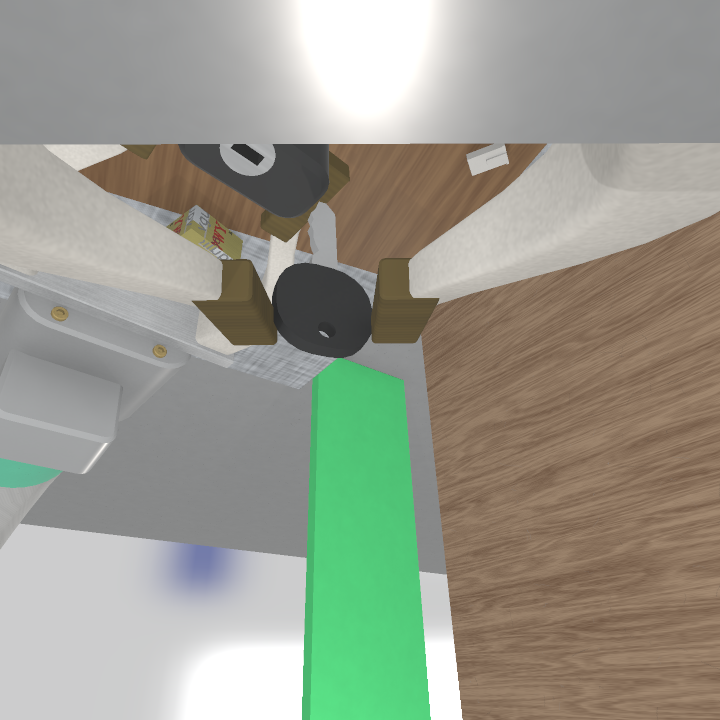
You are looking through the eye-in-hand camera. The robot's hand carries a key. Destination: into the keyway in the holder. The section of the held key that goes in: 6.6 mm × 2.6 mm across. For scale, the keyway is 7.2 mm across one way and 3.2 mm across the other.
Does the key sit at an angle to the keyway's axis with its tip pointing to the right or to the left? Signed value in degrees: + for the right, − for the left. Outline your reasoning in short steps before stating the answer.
Tip at (320, 206)
30 mm back along its center line: (323, 297)
If it were straight, that would be at (320, 296)
The difference has a component of 3.3 px to the right
At about 4.47 px/mm, that's 3.3 / 4.47 = 0.7 mm
Its tail end leans asin(0.7 / 30) = 1° that way, so its tip points to the left
Answer: -1

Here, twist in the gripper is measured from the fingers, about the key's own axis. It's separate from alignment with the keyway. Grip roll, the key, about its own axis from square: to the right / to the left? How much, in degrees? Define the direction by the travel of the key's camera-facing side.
right, 24°

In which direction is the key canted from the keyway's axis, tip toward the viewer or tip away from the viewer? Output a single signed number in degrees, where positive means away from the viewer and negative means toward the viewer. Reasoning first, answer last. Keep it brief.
If it were straight, the key would be seen about 40° from end-on
It's seen about 41° from end-on
Its tail end leans 41 - 40 = 1° away from the viewer, so its tip points toward the viewer
Answer: -1

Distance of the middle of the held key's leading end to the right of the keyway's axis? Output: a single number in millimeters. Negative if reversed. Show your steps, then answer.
Tip at (320, 206), keyway at (247, 152)
Gap along the axis ≈ 1.2 mm
Pushed straight in, it lands at (320, 203)
Its miss has a component of 76.2 px to the right
Scale that way ≈ 4.16 px/mm
Offset = 76.2 / 4.16 = 18.3 mm
Answer: 18.3

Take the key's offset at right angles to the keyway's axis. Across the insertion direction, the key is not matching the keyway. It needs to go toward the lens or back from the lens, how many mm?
Toward the lens, 12.0 mm.

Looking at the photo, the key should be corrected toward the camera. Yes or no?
Yes

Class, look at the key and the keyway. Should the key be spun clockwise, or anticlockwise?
clockwise

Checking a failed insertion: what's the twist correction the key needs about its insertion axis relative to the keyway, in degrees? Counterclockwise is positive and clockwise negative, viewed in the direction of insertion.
-18°

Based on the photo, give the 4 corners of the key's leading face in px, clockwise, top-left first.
(318, 201), (326, 203), (322, 211), (315, 208)

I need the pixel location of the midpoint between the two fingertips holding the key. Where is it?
(324, 328)

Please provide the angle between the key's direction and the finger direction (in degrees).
70°

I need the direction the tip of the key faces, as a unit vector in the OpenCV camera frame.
[-0.06, -0.84, 0.53]

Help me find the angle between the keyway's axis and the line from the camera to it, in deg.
36°

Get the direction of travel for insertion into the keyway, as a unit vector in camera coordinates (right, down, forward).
[-0.04, -0.84, 0.55]
